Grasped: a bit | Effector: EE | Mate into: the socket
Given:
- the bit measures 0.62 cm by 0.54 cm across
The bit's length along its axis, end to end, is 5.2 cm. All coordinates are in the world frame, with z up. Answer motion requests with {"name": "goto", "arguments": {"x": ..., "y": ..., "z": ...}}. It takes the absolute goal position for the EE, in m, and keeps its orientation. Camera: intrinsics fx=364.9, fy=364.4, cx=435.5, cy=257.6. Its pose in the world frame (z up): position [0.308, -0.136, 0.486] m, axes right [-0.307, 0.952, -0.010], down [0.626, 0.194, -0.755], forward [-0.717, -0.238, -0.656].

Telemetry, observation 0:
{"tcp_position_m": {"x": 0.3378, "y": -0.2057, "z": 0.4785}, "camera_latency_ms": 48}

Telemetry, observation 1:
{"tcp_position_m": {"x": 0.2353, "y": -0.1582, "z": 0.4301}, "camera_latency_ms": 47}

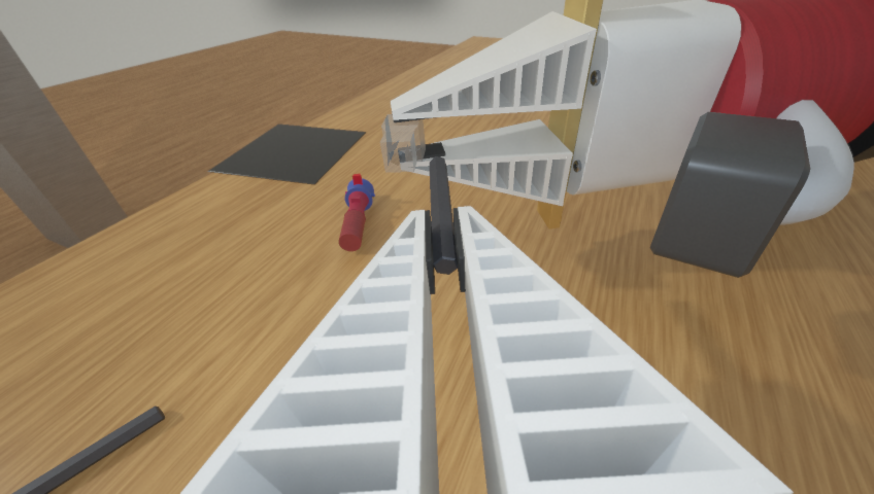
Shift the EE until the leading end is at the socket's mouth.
{"name": "goto", "arguments": {"x": 0.2321, "y": -0.1745, "z": 0.4287}}
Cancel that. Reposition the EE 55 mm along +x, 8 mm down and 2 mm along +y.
{"name": "goto", "arguments": {"x": 0.2903, "y": -0.1562, "z": 0.4221}}
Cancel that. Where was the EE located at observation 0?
{"x": 0.3378, "y": -0.2057, "z": 0.4785}
